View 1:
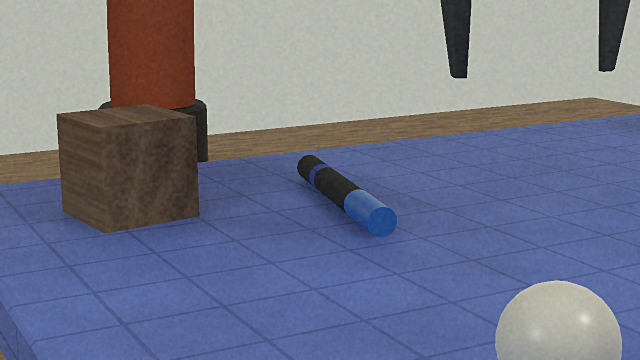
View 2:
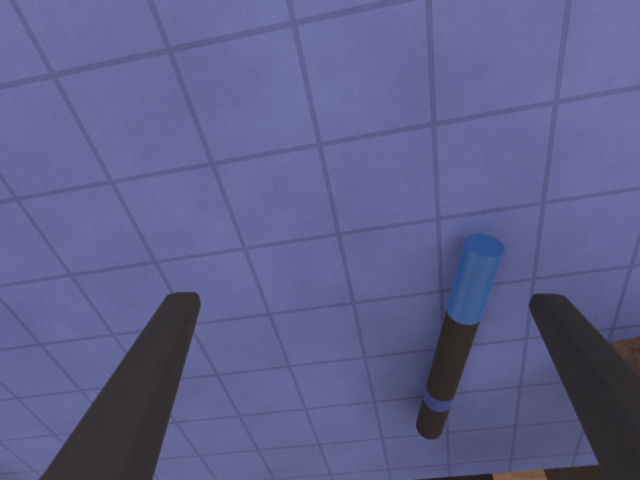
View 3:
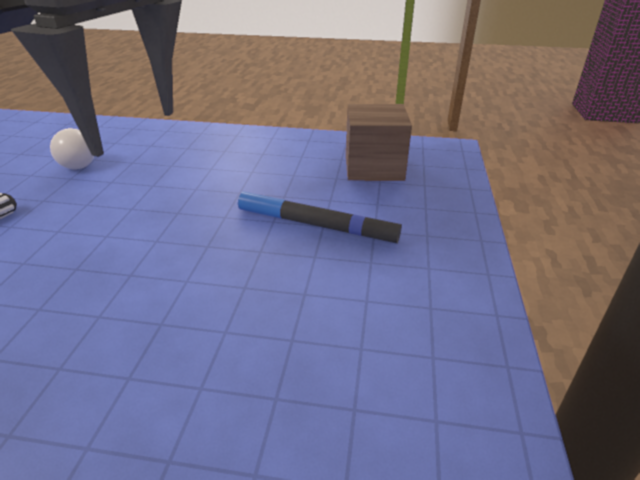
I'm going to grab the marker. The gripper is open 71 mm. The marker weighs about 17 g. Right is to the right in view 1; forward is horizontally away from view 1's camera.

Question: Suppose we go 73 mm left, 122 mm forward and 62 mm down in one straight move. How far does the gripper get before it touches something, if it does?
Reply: All the way
